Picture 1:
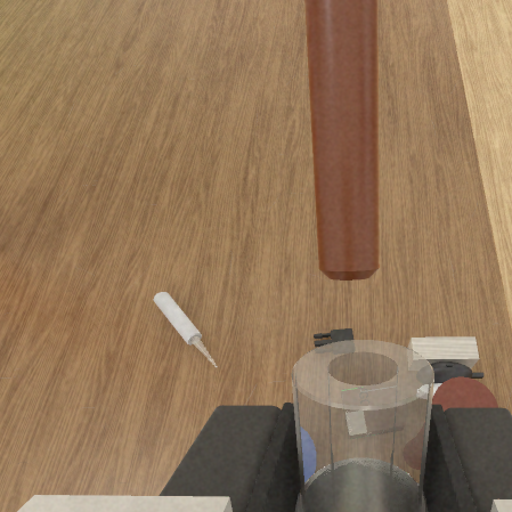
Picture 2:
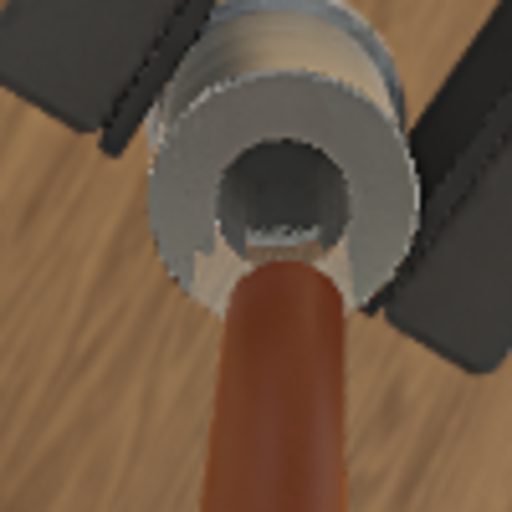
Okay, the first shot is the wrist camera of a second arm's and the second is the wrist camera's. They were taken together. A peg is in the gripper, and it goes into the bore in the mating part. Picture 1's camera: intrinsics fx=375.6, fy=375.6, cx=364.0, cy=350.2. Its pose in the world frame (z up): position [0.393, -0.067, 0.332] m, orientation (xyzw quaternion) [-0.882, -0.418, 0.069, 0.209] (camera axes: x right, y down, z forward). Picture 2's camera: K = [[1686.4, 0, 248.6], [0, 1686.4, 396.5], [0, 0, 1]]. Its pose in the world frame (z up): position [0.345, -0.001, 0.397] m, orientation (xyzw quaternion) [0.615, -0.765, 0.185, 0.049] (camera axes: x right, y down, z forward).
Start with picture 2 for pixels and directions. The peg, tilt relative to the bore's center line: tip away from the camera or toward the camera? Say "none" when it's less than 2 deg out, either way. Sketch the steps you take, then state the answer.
Tip at [286, 306]
20 mm back along its center line: [276, 454]
If it were straight, that would be at [293, 416]
The difference has a component of 38.6 px away from the camera
At about 15.19 px/mm, that's 38.6 / 15.19 = 2.5 mm
Its back end leans asin(2.5 / 20) = 7° that way, so its tip points toward the camera
So: toward

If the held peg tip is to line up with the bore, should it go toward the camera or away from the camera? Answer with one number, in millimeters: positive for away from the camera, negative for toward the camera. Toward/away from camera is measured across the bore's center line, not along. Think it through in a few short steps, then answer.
Picture 2: tip at [286, 306], bore at [282, 206]
Picture 1: tip at [349, 277], bore at [363, 367]
Let g be the gap along the axis, d the offset away from picture 2's camera, and s the offset to the right in picture 2
s ≈ -0.3 mm
In picture 2 it looks 7.1 mm out along the axis: 0.27 g + 0.96 d = 7.1
In picture 1 it looks 12.7 mm out along the axis: 0.88 g + 0.38 d - 0.29 s = 12.7
Solving: g = 12.7 mm, d = 3.8 mm
So: -3.8

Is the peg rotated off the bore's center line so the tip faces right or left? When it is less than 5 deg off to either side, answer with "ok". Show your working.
Tip at [286, 306]
20 mm back along its center line: [276, 454]
If it were straight, that would be at [293, 416]
The difference has a component of 20.1 px left
At about 16.56 px/mm, that's 20.1 / 16.56 = 1.2 mm
Its back end leans asin(1.2 / 20) = 3° that way, so its tip points right
So: ok
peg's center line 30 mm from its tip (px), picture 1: [341, 19]
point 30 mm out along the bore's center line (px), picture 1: [365, 135]
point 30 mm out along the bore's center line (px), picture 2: [293, 340]
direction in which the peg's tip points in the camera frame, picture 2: [0.05, -0.50, 0.87]
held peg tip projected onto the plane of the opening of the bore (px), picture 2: [282, 253]
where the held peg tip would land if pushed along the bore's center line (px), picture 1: [350, 357]
